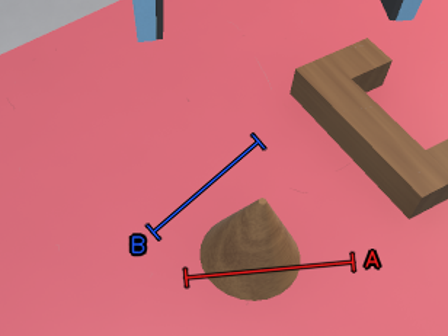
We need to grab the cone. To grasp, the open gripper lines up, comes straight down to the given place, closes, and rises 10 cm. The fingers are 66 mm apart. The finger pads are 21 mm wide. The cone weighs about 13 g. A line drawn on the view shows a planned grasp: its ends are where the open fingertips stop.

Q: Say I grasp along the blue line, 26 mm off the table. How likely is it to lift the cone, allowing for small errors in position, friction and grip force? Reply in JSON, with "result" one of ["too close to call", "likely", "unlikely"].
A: {"result": "unlikely"}
